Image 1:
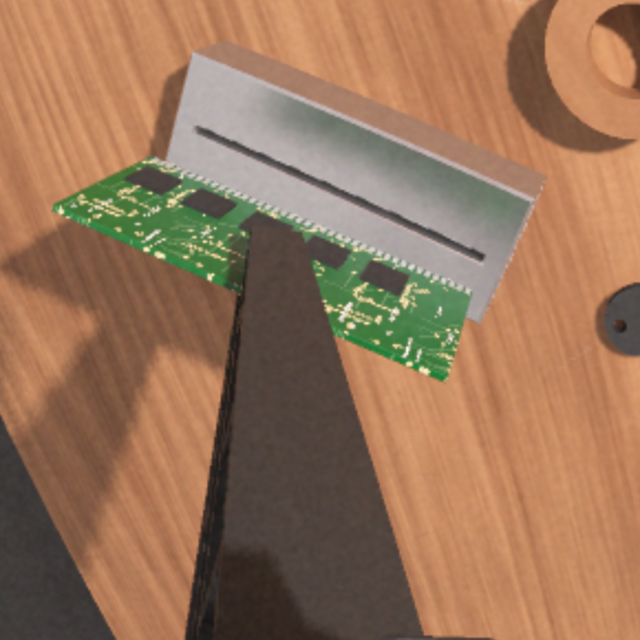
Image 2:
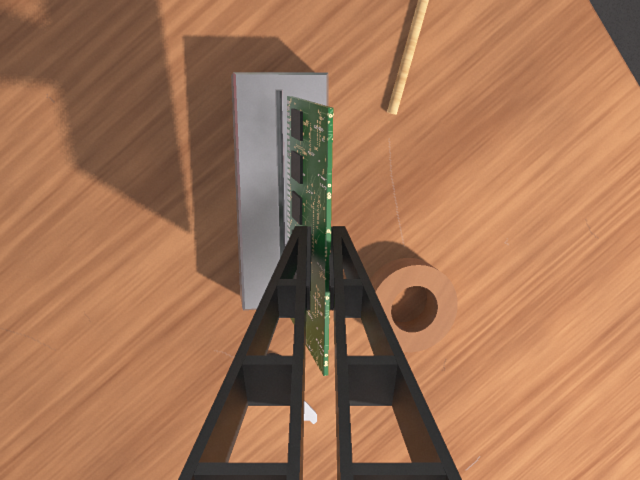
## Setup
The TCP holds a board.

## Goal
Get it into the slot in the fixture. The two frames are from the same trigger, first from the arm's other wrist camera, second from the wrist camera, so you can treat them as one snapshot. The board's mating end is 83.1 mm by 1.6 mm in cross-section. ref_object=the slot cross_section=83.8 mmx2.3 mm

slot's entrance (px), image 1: (333, 191)
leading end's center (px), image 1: (307, 223)
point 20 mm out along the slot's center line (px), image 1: (303, 215)
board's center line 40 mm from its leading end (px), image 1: (253, 278)
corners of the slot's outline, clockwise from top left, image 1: (199, 126), (480, 253), (476, 261), (197, 134)
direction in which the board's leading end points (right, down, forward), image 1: [0.30, -0.30, 0.90]
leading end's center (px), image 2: (289, 211)
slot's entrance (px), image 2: (281, 196)
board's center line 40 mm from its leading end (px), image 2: (320, 244)
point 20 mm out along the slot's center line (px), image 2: (288, 204)
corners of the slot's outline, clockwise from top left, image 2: (276, 93), (282, 93), (286, 291), (281, 292)
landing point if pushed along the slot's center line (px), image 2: (281, 202)
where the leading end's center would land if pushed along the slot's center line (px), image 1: (341, 194)
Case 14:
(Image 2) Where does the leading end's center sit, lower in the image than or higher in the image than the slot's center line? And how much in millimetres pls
lower, 2 mm
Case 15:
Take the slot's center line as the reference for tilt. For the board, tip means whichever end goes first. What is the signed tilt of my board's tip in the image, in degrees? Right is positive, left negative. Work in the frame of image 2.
-6°
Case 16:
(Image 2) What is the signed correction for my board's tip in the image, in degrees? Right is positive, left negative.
6°
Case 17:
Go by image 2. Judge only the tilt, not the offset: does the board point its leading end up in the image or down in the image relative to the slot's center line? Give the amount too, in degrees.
up, 5°
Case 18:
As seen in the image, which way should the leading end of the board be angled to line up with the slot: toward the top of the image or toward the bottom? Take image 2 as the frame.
bottom
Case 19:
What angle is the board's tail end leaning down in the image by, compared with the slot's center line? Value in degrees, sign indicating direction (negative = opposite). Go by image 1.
-4
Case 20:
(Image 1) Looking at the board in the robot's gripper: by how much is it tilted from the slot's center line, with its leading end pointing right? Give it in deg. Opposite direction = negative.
-7
